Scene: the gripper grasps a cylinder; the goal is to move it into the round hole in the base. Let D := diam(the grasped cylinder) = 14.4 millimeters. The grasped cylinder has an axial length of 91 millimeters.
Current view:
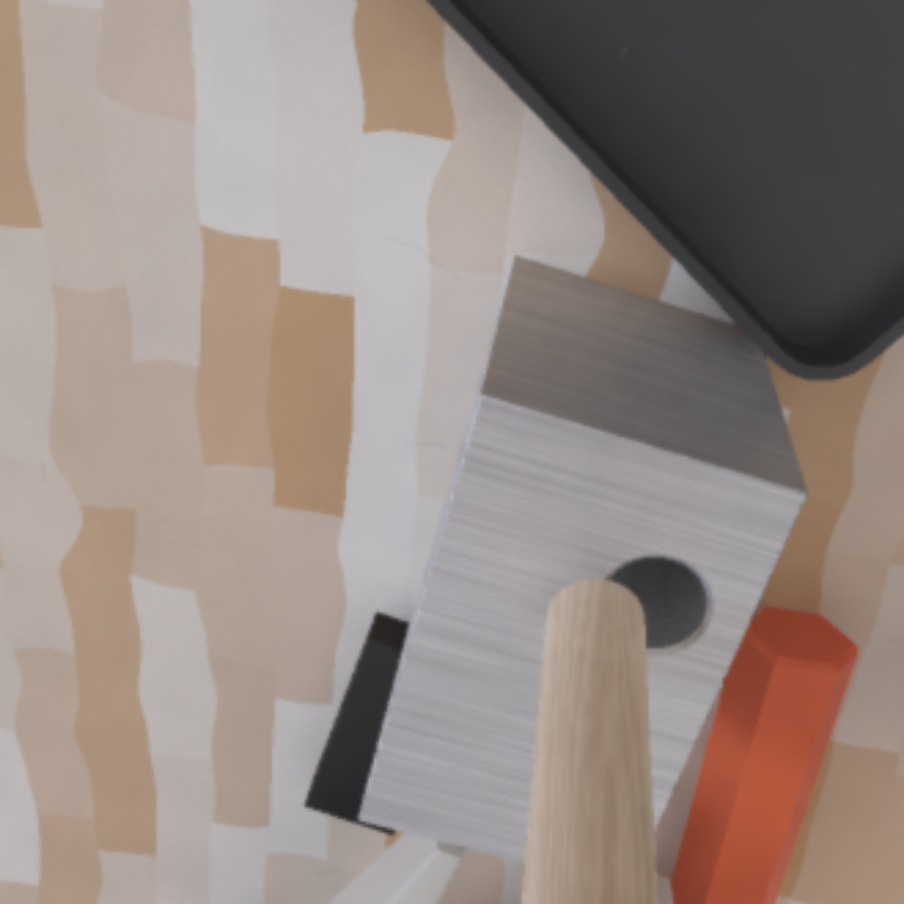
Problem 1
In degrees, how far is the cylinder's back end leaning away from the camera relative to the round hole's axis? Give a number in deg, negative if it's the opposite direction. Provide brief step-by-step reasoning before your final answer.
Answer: Tip at (595, 621)
50 mm back along its center line: (590, 852)
If it were straight, that would be at (590, 852)
The difference has a component of 0.0 px nearer to the camera
At about 6.83 px/mm, that's 0.0 / 6.83 = 0.0 mm
Its back end leans asin(0.0 / 50) = 0° that way
=> 0
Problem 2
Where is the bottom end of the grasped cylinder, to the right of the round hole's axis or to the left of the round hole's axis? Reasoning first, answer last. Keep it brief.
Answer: Tip at (595, 621), round hole at (654, 607)
Gap along the axis ≈ 0.2 mm
Pushed straight in, it lands at (595, 621)
Its miss has a component of 59.2 px to the left
Scale that way ≈ 6.91 px/mm
Offset = 59.2 / 6.91 = 8.6 mm
=> left
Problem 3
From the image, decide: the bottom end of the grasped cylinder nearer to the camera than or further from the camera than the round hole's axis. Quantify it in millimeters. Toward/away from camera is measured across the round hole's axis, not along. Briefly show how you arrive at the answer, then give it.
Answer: Tip at (595, 621), round hole at (654, 607)
Gap along the axis ≈ 0.2 mm
Pushed straight in, it lands at (595, 621)
Its miss has a component of 13.1 px further from the camera
Scale that way ≈ 5.93 px/mm
Offset = 13.1 / 5.93 = 2.2 mm
=> 2.2 mm further
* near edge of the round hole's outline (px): (654, 560)
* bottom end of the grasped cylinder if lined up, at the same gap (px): (654, 607)
